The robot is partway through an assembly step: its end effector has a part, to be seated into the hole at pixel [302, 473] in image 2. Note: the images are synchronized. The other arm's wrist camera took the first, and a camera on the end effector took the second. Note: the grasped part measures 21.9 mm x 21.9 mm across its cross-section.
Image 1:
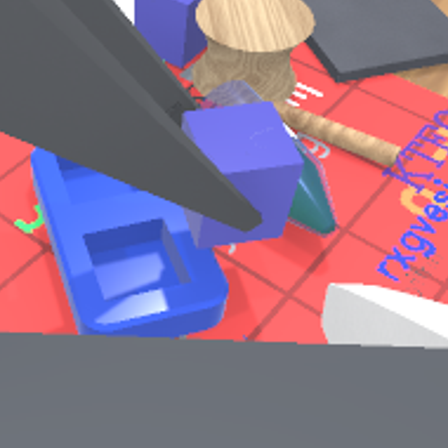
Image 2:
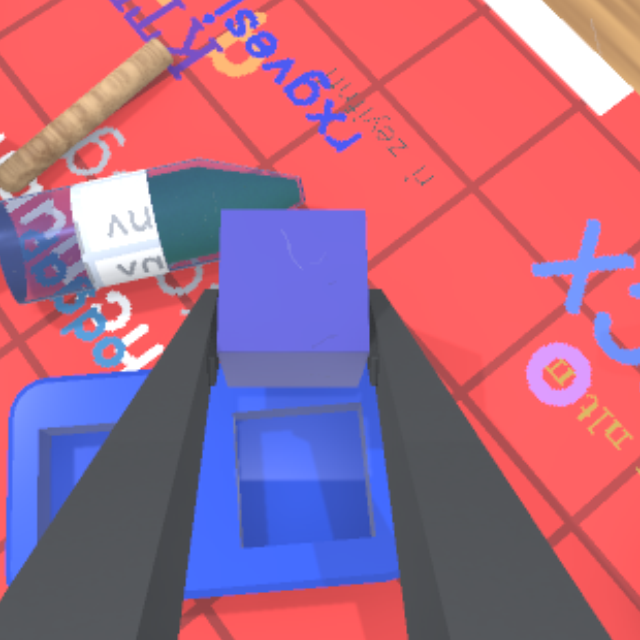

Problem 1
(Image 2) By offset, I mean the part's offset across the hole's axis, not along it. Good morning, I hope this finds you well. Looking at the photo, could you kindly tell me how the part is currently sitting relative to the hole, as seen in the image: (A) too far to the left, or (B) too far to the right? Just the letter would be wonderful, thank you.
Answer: A

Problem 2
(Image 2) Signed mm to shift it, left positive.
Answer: -1.7 mm

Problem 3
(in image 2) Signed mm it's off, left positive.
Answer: 1.7 mm

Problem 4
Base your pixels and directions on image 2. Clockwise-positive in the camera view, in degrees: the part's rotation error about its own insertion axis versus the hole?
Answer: 5°

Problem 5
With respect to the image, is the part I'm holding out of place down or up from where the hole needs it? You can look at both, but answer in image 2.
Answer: up

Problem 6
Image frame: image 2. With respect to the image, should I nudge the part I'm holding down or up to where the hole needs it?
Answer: down

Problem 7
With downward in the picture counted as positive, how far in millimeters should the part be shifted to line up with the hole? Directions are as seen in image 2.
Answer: +24.0 mm
